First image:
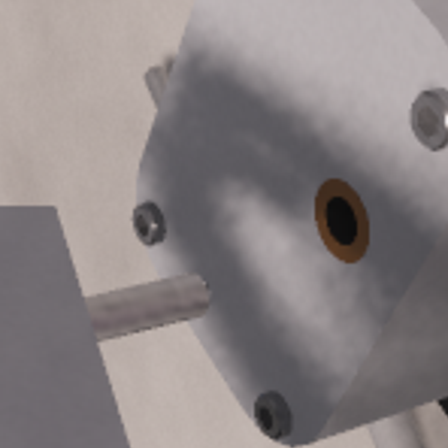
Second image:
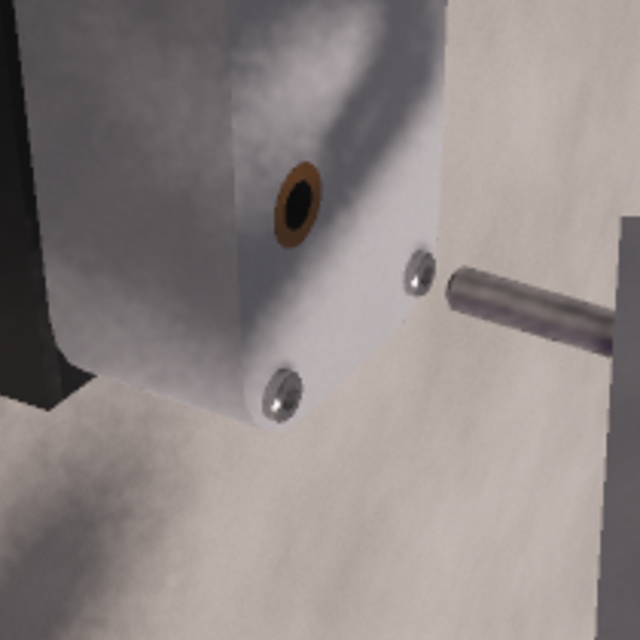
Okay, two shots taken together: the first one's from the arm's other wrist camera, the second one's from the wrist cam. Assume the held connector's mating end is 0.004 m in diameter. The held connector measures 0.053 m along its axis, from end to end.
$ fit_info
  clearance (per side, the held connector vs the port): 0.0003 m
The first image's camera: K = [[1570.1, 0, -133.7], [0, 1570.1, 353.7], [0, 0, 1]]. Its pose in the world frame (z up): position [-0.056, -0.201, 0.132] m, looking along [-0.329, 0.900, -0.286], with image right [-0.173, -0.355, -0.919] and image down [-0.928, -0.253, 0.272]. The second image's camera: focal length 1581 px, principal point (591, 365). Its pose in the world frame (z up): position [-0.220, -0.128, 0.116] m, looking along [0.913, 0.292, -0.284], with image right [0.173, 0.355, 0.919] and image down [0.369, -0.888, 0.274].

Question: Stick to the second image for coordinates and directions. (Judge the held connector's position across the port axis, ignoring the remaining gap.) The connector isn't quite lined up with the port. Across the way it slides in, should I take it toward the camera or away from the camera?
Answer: away

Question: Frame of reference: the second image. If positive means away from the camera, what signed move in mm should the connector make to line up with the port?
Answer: +3 mm

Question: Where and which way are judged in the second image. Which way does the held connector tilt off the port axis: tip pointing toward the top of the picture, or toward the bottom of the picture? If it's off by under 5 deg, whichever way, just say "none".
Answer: none

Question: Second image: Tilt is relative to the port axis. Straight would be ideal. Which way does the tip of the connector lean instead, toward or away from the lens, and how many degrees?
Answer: Toward the lens, 3°
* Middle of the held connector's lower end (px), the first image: (202, 293)
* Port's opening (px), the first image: (341, 220)
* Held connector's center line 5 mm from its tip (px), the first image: (151, 305)
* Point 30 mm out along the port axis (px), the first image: (53, 306)
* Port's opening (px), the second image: (297, 205)
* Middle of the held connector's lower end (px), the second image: (452, 286)
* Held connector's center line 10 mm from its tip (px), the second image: (560, 318)
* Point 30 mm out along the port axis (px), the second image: (604, 292)
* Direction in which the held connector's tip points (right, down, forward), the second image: [-0.93, -0.28, 0.23]
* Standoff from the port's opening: 18 mm
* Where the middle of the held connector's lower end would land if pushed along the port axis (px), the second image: (275, 235)
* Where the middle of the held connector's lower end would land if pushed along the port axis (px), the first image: (368, 242)
